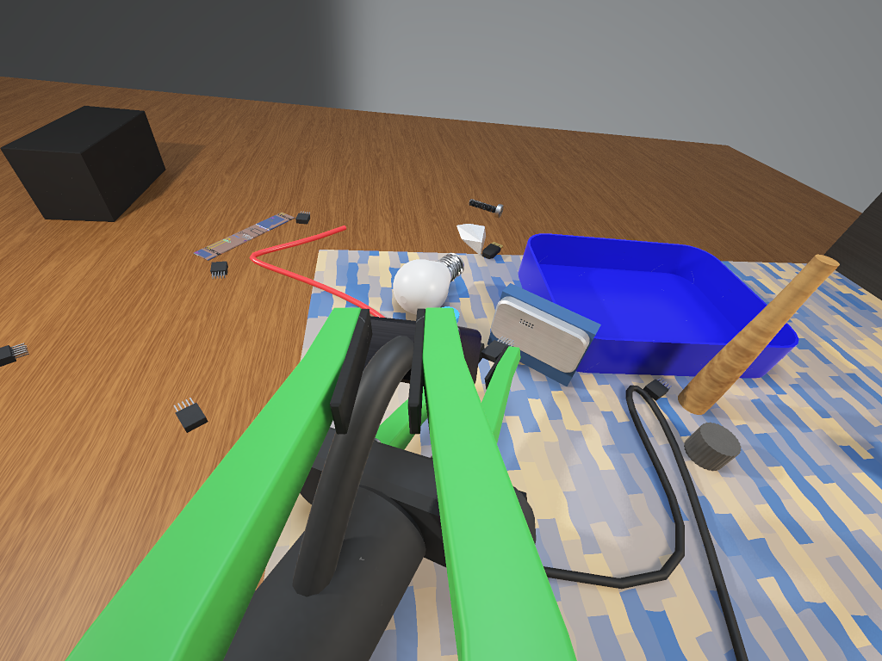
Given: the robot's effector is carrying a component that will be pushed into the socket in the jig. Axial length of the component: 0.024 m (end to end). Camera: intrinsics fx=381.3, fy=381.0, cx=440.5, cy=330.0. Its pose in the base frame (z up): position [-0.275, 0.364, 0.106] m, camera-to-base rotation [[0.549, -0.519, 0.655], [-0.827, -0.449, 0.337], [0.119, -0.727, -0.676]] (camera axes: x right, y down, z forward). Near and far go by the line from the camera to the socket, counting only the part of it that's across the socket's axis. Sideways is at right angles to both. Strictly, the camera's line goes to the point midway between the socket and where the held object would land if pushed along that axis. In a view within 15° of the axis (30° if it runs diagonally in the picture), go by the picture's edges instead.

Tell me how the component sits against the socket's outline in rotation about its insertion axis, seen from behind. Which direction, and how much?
Counterclockwise, 21 degrees
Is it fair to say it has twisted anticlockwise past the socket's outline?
Yes
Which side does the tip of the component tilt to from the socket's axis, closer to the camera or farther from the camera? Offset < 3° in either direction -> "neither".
closer
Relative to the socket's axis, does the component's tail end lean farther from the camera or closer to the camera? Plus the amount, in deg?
farther, 10°
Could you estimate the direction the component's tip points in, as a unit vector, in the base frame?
[0.98, -0.16, 0.14]
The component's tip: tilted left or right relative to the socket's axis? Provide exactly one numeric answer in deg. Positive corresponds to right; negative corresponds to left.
7
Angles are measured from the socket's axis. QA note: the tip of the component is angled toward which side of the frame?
Right
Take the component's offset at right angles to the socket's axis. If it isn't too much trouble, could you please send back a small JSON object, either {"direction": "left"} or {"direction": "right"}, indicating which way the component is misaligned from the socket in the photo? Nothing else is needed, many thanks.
{"direction": "left"}
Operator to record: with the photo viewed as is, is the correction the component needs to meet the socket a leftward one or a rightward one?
Rightward
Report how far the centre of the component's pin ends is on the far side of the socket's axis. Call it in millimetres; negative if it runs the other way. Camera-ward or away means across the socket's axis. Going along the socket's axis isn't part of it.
1.5
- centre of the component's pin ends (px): [508, 339]
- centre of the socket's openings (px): [526, 323]
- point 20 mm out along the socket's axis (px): [516, 337]
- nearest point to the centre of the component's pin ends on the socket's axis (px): [512, 341]
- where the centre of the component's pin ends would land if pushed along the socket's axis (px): [522, 322]
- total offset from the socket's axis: 3.5 mm
